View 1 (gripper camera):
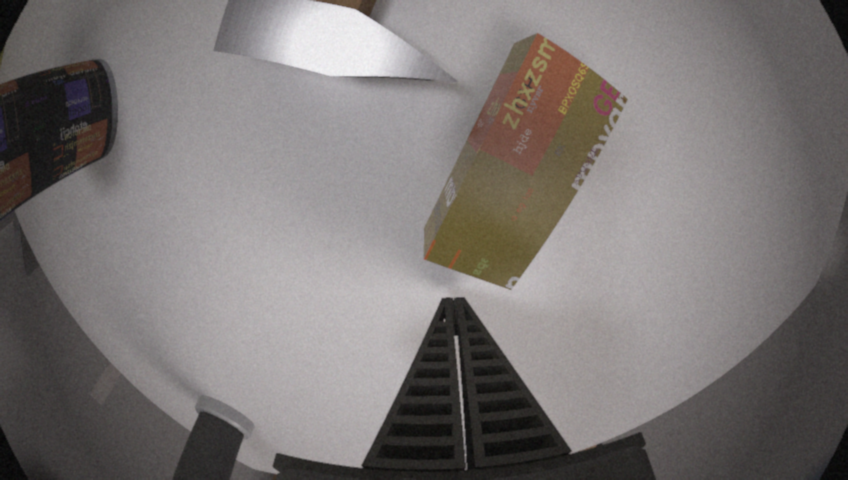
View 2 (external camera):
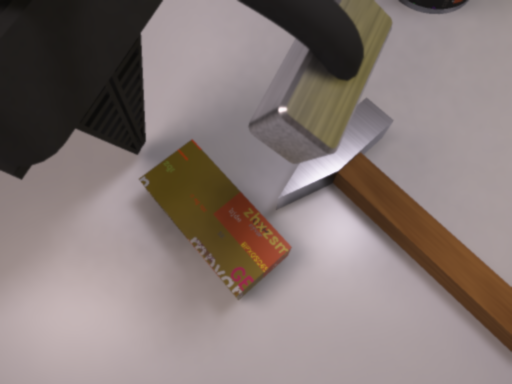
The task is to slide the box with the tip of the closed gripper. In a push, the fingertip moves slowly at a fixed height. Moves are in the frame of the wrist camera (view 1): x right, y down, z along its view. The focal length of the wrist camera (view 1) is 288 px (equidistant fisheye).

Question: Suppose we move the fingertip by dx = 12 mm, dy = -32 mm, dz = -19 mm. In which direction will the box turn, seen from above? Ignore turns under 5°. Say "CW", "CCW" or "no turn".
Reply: no turn

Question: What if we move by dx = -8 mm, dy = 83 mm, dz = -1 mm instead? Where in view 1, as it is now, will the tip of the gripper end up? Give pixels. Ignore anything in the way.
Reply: (436, 436)
